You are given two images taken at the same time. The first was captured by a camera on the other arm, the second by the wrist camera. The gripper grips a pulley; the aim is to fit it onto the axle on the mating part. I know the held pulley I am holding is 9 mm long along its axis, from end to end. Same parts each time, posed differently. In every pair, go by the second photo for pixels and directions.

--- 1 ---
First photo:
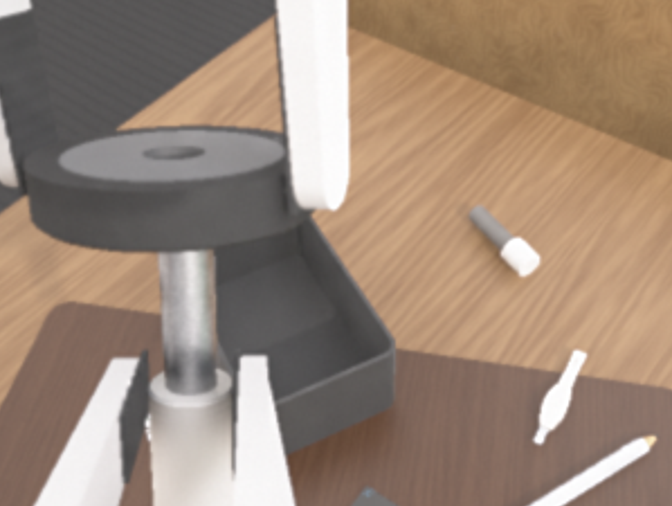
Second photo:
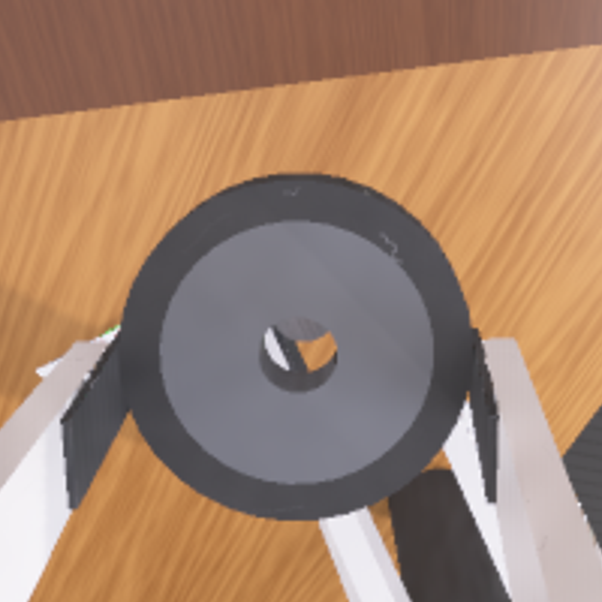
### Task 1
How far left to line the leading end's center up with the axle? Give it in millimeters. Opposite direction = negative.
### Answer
-0.1

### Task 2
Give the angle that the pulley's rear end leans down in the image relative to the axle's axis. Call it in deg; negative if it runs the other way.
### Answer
+2

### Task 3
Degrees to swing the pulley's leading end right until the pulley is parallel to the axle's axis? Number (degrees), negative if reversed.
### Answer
0

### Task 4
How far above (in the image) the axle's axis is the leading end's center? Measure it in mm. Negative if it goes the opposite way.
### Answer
-2.4
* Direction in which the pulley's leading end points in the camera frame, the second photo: [-0.07, -0.17, 0.98]

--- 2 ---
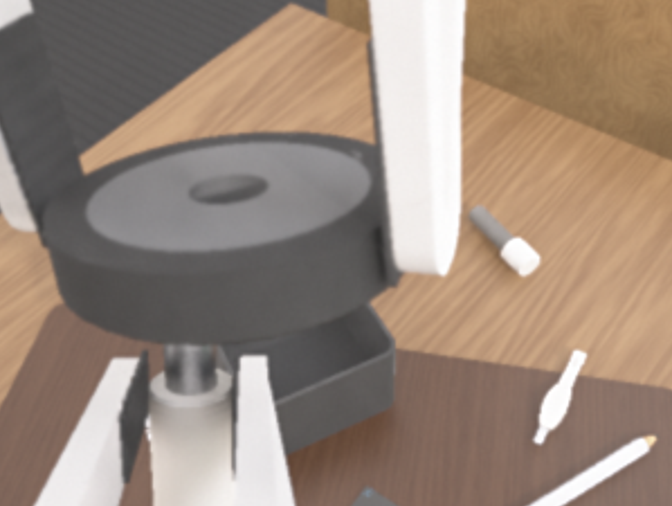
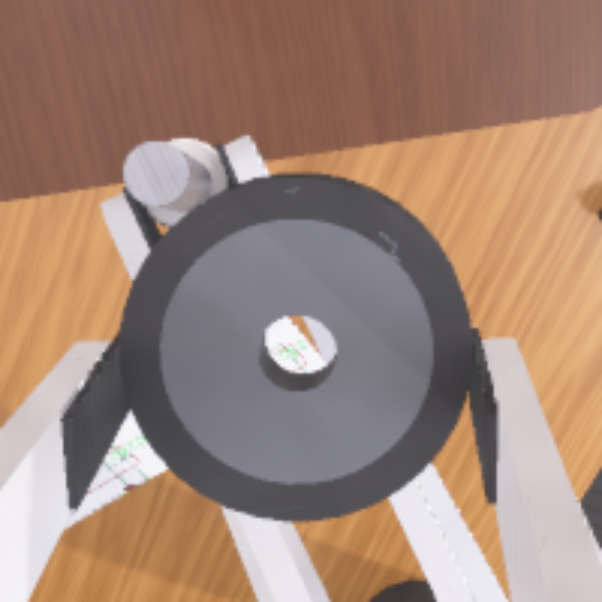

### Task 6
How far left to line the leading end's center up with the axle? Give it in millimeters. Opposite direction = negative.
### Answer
+22.3

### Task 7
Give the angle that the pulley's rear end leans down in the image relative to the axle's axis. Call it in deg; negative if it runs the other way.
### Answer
+9

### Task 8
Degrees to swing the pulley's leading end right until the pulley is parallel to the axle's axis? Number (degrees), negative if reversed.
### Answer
-2

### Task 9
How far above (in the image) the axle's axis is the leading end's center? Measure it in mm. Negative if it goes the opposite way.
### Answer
-24.1
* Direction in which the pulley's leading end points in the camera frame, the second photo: [-0.04, -0.14, 0.99]

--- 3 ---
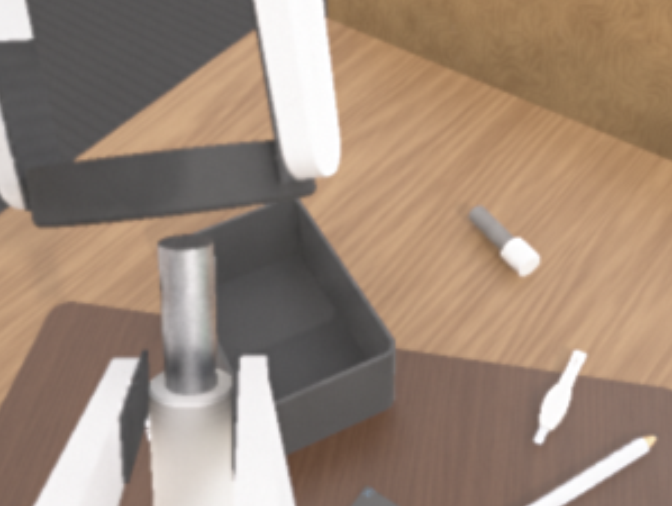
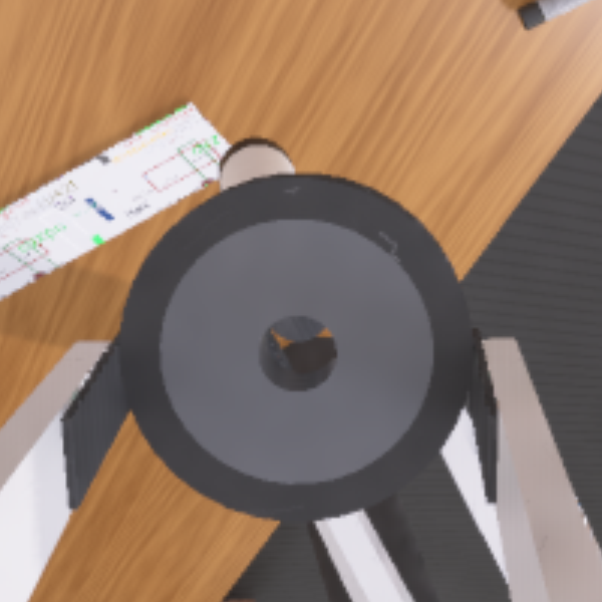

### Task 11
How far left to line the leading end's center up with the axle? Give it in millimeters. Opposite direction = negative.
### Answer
-0.7

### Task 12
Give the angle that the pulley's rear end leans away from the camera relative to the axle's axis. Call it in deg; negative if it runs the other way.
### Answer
-11

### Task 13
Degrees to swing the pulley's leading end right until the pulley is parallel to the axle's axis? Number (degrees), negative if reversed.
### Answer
-8

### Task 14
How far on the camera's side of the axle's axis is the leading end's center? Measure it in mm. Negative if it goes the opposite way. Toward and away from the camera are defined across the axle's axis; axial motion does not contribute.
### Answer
-1.6
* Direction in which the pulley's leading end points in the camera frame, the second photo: [-0.04, -0.14, 0.99]

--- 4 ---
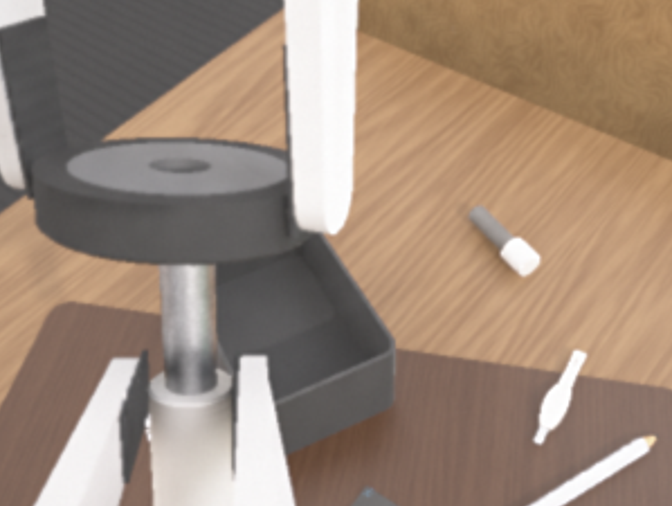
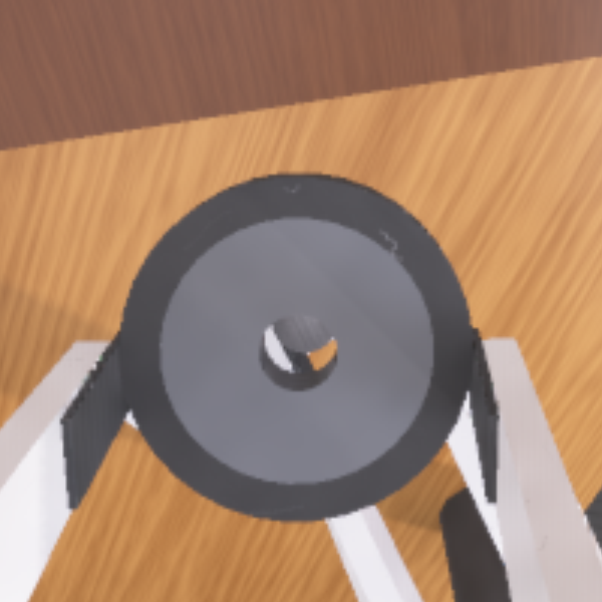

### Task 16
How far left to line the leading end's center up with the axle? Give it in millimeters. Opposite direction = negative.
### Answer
0.0

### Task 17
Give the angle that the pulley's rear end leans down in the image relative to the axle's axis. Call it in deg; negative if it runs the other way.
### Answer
0

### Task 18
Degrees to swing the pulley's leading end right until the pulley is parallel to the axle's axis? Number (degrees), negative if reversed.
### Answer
+3

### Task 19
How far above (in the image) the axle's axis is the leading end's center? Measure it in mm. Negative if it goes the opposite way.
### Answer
-1.5
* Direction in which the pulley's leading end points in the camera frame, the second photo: [-0.07, -0.13, 0.99]
